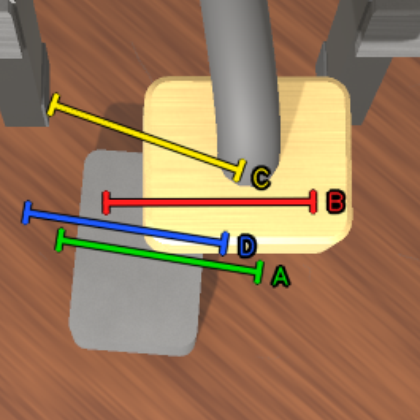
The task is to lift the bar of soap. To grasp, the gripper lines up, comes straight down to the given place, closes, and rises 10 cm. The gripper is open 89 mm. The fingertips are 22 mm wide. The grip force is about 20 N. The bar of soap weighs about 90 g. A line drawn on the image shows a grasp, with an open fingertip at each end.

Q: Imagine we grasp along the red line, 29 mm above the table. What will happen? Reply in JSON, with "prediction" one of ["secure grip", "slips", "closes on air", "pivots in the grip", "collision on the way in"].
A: {"prediction": "closes on air"}
